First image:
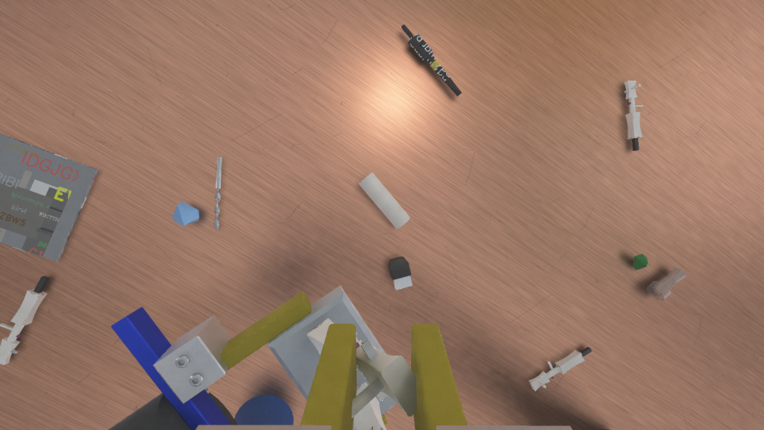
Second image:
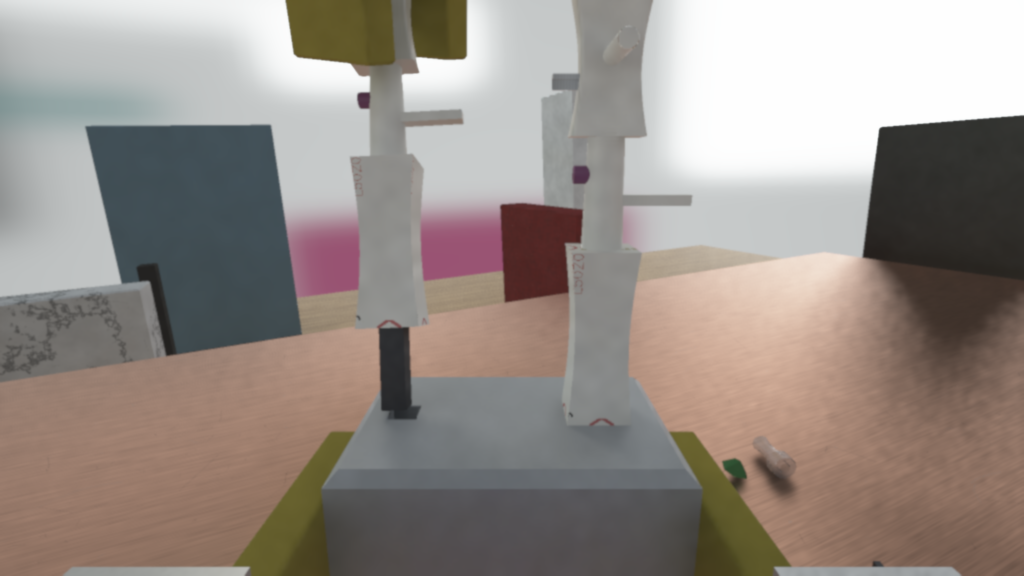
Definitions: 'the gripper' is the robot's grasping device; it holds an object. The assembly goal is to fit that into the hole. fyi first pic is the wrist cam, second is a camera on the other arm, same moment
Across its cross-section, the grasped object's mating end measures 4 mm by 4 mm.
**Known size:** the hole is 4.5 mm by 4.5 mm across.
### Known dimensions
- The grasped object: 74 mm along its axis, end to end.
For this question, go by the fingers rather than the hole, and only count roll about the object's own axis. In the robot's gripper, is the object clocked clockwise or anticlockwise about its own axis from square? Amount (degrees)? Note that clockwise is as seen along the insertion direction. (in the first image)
Anticlockwise, 35°
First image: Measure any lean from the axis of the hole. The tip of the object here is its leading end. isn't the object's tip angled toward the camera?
no
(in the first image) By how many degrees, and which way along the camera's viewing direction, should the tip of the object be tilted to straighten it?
10° toward the camera
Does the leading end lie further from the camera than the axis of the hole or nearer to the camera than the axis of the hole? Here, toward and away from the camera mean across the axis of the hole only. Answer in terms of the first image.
Nearer
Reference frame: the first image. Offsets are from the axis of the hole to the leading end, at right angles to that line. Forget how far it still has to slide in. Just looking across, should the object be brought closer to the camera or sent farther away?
farther away
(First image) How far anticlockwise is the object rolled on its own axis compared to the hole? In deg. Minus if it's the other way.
-1
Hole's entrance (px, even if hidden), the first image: x=318, y=334
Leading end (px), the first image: x=316, y=332
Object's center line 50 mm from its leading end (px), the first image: x=362, y=360
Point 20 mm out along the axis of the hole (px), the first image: x=320, y=356
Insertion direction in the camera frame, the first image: [-0.19, -0.03, 0.98]
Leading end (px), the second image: x=396, y=408
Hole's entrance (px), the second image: x=404, y=412
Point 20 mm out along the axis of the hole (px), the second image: x=397, y=292
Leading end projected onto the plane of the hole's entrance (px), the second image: x=397, y=412
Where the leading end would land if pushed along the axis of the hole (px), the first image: x=316, y=332
